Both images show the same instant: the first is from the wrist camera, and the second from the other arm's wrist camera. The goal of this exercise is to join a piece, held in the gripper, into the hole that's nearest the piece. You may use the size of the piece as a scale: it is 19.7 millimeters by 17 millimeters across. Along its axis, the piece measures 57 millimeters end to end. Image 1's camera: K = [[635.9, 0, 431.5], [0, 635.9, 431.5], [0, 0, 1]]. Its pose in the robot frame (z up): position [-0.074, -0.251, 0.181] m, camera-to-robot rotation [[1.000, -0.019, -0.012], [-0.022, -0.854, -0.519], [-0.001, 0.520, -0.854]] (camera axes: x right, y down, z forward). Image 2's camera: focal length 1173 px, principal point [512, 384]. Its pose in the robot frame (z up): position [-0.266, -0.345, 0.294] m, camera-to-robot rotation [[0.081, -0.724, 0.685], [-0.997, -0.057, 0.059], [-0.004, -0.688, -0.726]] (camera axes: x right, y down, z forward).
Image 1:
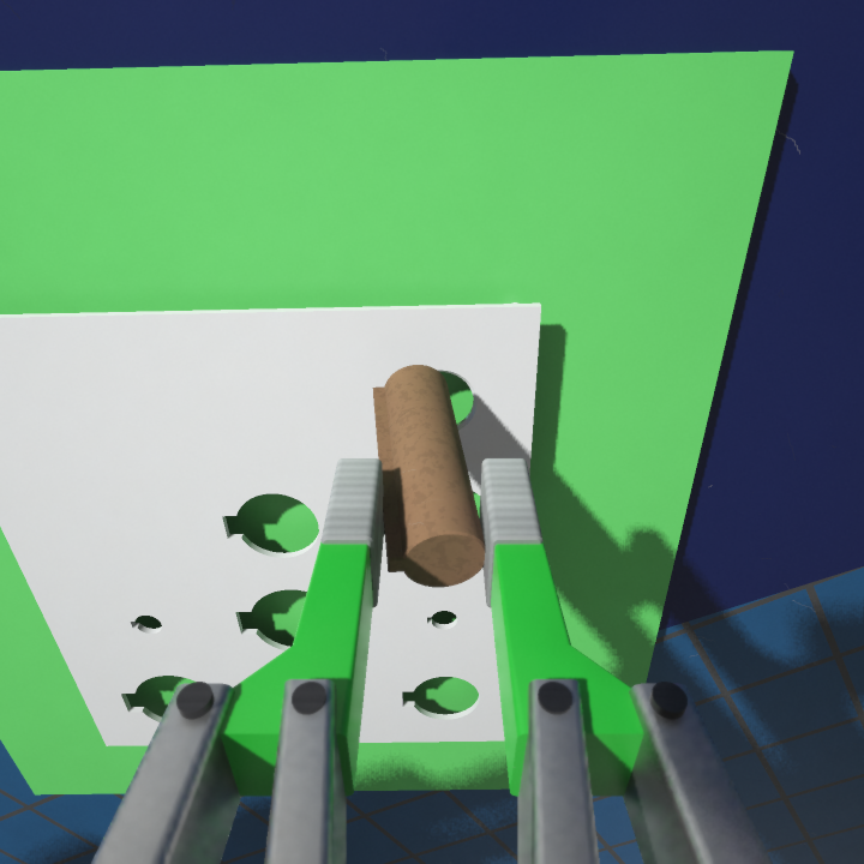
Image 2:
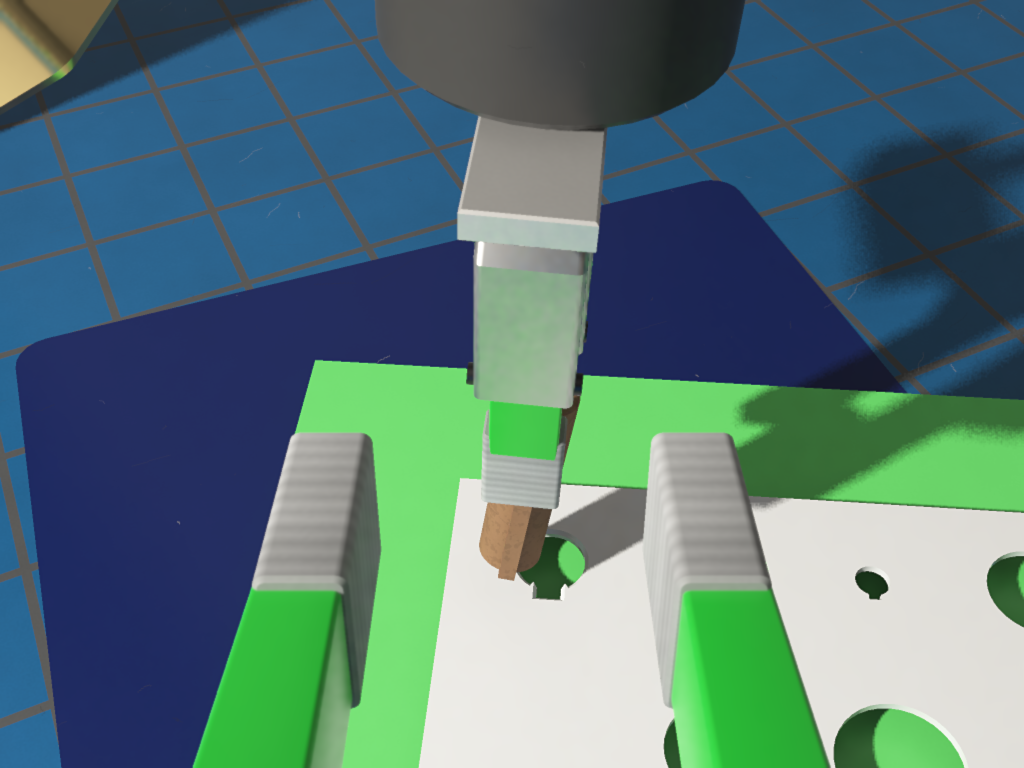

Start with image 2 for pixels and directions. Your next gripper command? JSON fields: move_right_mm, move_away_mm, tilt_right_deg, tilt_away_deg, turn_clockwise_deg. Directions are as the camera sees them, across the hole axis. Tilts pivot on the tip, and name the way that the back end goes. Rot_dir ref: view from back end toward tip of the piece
{"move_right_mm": 11.5, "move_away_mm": 5.8, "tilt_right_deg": -9, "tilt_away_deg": -6, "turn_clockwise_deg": -1}
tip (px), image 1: [415, 390]
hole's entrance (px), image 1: [440, 403]
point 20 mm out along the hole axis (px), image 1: [441, 440]
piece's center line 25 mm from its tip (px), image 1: [426, 453]
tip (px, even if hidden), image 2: [509, 549]
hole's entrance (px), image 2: [550, 559]
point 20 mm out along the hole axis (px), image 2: [552, 516]
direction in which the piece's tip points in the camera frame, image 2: [-0.15, 0.75, 0.64]
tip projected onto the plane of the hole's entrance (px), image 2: [509, 576]
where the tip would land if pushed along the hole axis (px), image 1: [416, 369]
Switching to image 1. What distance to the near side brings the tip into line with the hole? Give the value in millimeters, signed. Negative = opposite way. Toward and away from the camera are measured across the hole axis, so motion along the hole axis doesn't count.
-10.9
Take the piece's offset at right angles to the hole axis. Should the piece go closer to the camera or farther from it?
Farther
